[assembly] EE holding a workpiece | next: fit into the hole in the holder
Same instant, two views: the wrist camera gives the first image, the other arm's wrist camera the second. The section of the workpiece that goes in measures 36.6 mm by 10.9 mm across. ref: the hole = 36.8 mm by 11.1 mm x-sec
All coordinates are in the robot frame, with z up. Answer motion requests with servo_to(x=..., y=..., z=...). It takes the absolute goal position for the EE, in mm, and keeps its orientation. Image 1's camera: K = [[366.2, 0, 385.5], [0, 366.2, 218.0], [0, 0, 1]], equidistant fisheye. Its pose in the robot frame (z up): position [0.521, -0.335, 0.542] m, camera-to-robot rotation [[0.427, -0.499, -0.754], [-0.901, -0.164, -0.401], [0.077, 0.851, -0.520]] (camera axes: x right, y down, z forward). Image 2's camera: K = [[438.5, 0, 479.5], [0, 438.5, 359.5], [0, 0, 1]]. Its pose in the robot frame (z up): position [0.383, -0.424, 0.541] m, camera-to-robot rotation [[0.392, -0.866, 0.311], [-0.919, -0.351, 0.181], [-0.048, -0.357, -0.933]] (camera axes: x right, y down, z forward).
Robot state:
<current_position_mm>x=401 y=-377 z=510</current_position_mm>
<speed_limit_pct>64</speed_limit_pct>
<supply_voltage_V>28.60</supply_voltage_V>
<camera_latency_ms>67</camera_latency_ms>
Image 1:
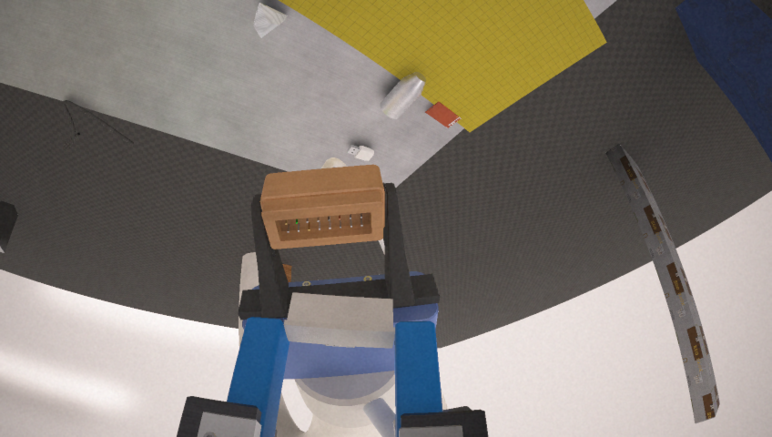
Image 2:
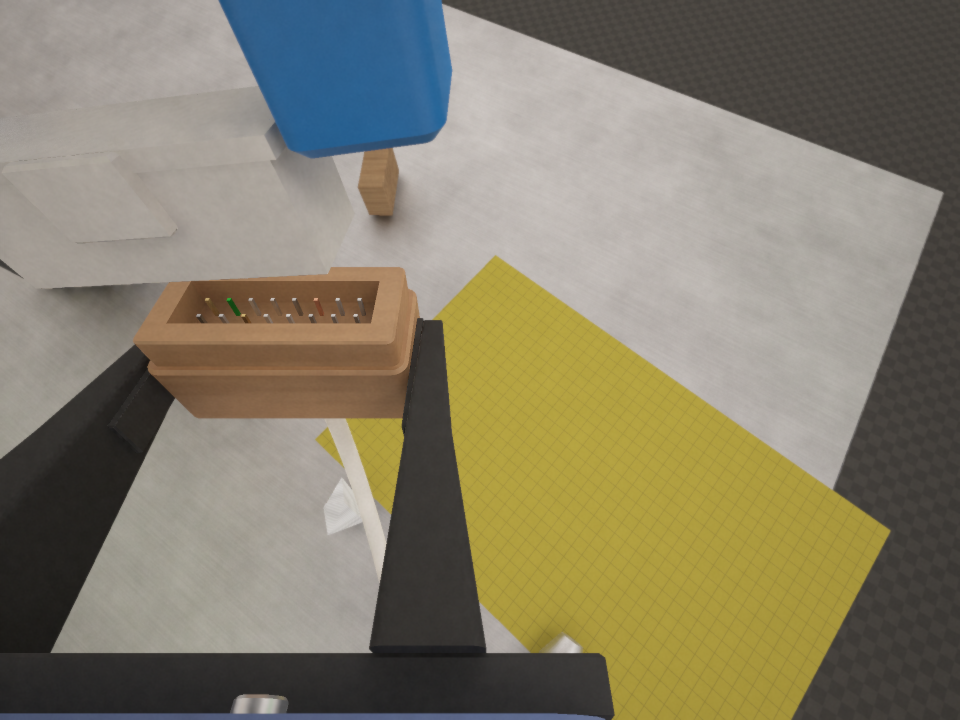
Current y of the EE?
-377 mm

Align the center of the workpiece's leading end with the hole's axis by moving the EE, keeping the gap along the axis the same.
servo_to(x=414, y=-366, z=505)
